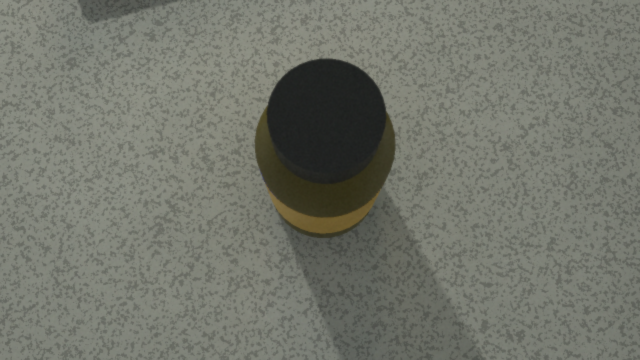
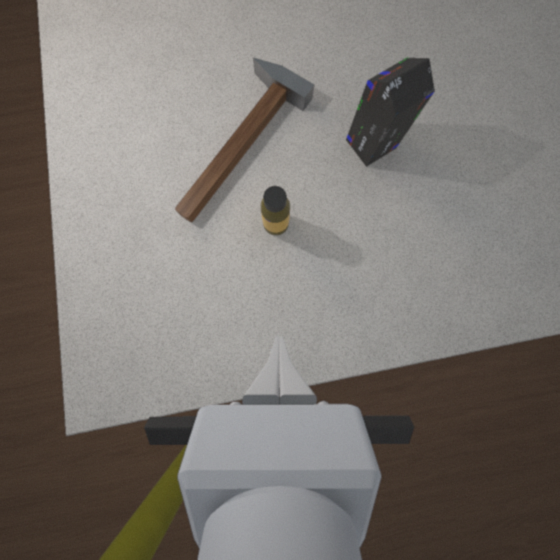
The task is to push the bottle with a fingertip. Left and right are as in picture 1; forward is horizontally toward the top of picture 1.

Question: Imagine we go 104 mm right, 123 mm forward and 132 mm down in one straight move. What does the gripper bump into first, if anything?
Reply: The bottle
